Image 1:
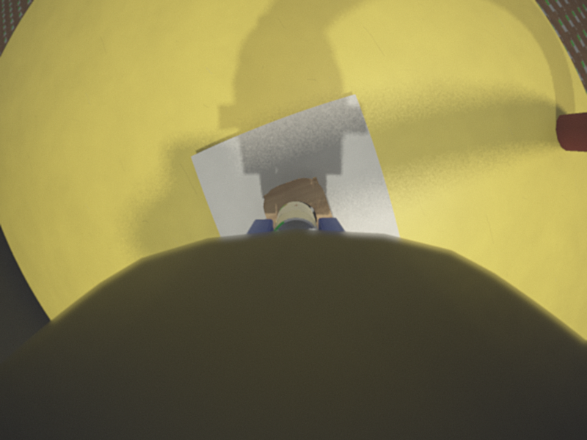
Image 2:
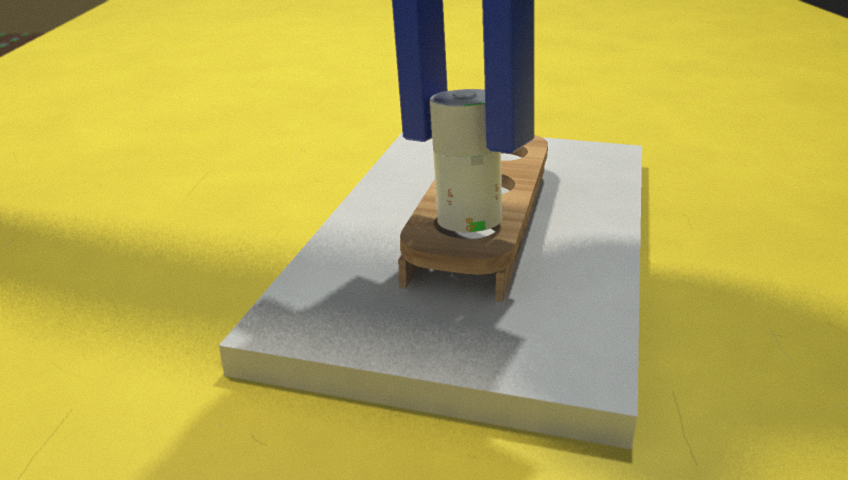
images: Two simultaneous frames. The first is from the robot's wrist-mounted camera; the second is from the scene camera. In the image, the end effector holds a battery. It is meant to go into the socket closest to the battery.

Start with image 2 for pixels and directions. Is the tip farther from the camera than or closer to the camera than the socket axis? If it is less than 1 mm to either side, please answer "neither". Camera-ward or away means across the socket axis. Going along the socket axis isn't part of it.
closer
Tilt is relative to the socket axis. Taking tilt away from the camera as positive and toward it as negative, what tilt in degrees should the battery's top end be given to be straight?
-3.5°
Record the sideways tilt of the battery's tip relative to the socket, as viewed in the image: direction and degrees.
Right, 3.5°
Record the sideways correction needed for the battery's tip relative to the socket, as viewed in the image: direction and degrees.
Left, 3.5°
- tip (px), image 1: (295, 219)
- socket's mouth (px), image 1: (298, 219)
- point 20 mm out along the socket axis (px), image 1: (296, 226)
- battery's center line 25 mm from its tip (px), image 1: (295, 228)
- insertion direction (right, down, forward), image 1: [0.09, -0.21, 0.97]
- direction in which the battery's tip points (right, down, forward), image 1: [0.00, -0.23, 0.97]
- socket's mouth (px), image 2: (466, 223)
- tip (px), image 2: (469, 219)
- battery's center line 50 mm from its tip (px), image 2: (464, 96)
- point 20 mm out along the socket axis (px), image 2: (467, 177)
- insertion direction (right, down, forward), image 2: [0.01, 0.88, 0.48]
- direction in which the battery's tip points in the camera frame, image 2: [0.07, 0.91, 0.42]
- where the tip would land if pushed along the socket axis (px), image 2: (469, 225)
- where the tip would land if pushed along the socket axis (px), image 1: (295, 218)
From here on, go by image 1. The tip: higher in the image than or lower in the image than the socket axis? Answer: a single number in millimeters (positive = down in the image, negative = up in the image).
-1
